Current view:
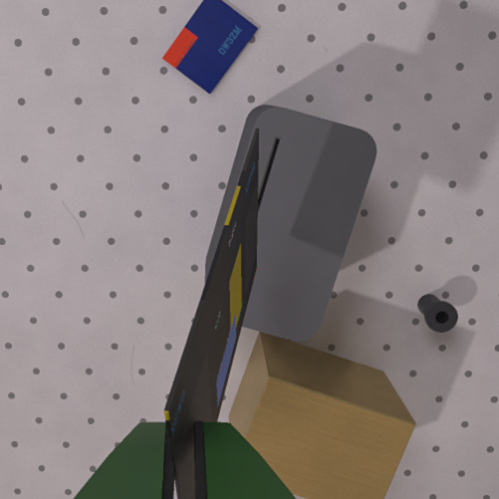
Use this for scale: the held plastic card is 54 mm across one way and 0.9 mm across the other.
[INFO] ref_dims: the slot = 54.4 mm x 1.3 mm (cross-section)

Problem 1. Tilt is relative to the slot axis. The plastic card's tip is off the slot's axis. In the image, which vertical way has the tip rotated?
Up
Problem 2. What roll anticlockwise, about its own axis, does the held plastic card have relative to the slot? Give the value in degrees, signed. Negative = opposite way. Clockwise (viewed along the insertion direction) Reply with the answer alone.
14
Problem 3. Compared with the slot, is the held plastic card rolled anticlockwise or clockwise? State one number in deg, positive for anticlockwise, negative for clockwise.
14
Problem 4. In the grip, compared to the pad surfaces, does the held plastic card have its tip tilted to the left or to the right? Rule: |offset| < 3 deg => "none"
Right
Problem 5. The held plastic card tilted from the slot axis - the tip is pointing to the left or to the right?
Right
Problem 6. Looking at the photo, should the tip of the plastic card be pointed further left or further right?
It should be pointed further left.
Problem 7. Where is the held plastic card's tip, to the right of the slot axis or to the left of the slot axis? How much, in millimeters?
Left, 1.8 mm
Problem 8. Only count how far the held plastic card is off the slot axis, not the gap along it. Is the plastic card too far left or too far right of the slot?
left
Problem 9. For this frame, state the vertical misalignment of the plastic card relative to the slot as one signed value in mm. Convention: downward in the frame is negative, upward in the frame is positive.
+9.2 mm
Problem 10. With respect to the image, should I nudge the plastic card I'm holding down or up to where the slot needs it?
down
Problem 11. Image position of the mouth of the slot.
(255, 216)
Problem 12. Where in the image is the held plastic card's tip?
(256, 204)
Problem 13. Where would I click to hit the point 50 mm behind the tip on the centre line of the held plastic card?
(217, 341)
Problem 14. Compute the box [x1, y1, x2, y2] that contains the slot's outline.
[231, 141, 279, 288]
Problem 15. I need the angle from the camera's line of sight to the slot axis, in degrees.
11 deg
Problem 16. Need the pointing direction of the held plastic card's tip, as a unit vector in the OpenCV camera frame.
[0.26, -0.66, 0.70]
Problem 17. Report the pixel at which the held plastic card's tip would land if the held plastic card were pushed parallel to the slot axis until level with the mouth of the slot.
(250, 189)
